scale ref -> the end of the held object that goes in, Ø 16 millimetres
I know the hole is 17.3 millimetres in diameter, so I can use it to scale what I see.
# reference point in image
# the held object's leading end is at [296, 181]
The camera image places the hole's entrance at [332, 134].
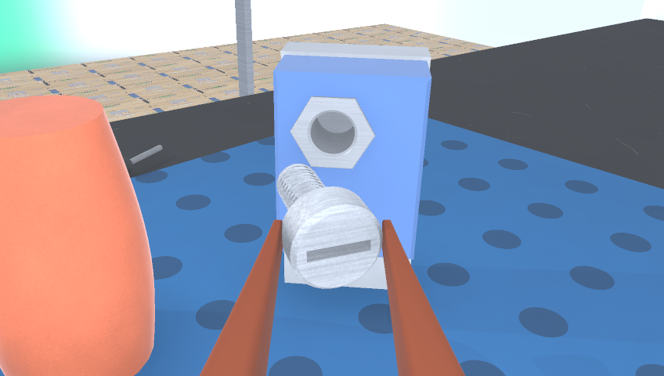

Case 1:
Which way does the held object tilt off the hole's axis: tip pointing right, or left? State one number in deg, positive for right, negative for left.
-23

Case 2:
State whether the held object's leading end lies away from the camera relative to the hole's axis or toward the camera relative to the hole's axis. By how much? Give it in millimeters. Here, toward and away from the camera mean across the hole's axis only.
Away, 17 mm

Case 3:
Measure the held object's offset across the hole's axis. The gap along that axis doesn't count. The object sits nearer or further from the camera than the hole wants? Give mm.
Further, 17 mm.

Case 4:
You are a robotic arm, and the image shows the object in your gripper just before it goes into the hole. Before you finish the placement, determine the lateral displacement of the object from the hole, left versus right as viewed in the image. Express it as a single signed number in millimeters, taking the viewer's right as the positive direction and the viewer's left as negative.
-8 mm

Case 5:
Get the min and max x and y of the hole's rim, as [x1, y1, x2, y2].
[310, 112, 354, 154]

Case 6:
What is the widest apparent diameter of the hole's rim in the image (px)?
45 px

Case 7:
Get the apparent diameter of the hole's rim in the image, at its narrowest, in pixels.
42 px

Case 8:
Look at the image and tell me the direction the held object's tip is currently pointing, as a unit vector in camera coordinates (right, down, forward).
[-0.32, -0.44, 0.84]

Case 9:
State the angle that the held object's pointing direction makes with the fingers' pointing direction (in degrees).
19 degrees

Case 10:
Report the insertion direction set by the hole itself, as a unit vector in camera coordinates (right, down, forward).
[0.08, -0.43, 0.90]

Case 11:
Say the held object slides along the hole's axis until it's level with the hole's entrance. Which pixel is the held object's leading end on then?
[300, 167]

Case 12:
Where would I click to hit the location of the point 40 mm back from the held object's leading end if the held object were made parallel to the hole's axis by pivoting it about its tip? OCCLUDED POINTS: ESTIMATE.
[278, 234]

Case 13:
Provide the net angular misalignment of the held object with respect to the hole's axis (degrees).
23 degrees
